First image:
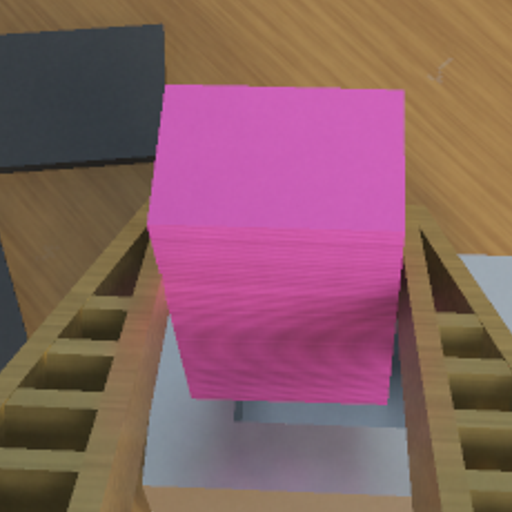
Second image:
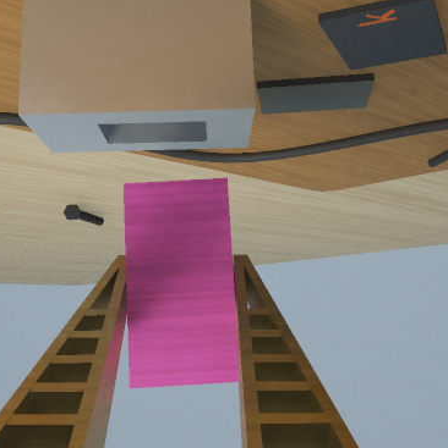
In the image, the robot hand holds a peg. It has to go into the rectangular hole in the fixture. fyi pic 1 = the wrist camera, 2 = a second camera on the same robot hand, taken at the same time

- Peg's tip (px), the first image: (292, 340)
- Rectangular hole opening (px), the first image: (332, 360)
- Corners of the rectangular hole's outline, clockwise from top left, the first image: (242, 295), (426, 303), (428, 429), (233, 421)
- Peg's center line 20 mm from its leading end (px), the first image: (286, 255)
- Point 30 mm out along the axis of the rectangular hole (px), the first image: (342, 250)
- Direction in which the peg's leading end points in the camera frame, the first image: [0.01, 0.59, 0.81]
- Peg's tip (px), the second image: (177, 186)
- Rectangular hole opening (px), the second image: (154, 133)
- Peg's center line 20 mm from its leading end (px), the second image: (181, 285)
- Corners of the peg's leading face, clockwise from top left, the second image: (123, 183), (227, 177), (225, 189), (131, 194)
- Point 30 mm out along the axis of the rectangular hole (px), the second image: (155, 276)
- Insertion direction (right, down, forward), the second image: [-0.03, -0.97, 0.25]
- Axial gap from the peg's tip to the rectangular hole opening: 12.2 mm
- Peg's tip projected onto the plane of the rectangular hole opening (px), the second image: (176, 129)
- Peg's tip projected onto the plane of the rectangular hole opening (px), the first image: (291, 379)
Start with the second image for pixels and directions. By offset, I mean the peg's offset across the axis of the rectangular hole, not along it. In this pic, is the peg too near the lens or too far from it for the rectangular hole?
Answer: Too near
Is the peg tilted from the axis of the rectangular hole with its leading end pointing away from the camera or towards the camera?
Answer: Towards
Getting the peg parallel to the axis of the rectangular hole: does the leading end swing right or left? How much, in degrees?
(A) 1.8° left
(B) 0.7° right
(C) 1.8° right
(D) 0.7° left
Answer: C
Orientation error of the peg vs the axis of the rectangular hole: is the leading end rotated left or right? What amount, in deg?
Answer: 1.8° left
